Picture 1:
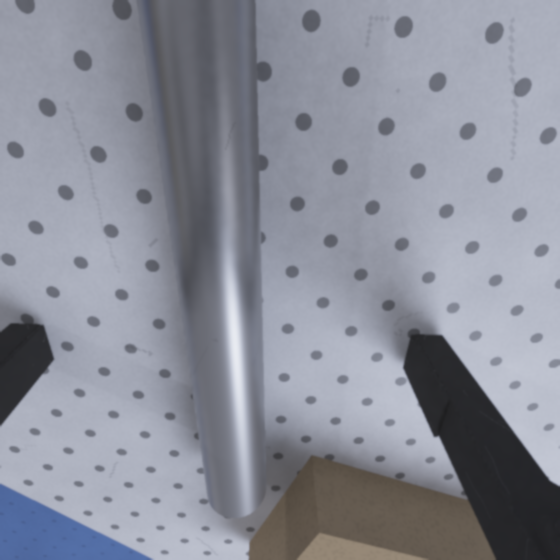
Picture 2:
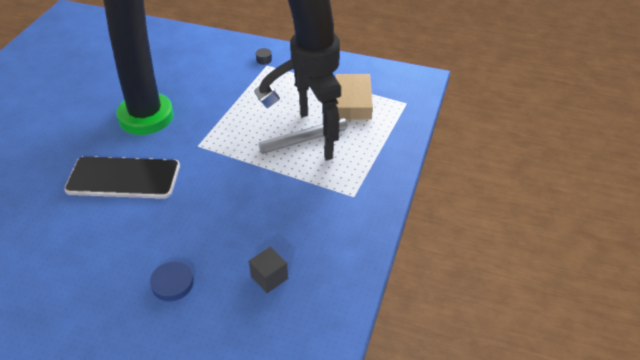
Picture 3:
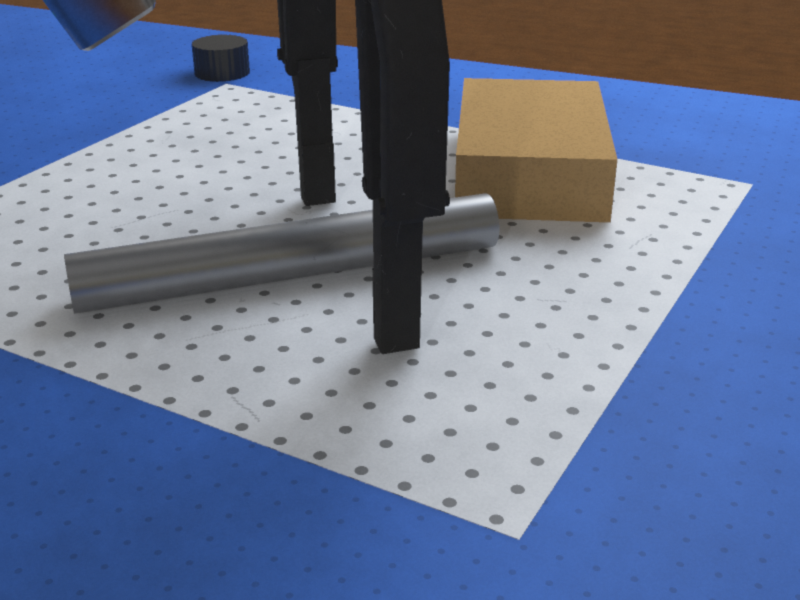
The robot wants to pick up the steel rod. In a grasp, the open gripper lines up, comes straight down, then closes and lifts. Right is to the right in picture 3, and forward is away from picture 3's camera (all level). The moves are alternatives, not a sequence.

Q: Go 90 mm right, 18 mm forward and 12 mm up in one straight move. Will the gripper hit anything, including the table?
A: Yes

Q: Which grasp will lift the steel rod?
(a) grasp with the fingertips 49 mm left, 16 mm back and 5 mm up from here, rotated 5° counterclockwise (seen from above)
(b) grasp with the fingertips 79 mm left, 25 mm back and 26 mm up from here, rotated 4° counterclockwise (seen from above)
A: (a)

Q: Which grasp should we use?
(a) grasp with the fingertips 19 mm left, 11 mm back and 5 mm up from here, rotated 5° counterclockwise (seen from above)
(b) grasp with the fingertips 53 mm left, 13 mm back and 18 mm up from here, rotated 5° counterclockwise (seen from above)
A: (a)

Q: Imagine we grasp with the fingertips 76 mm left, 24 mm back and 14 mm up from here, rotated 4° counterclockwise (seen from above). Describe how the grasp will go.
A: It slips out of the fingers as they lift.
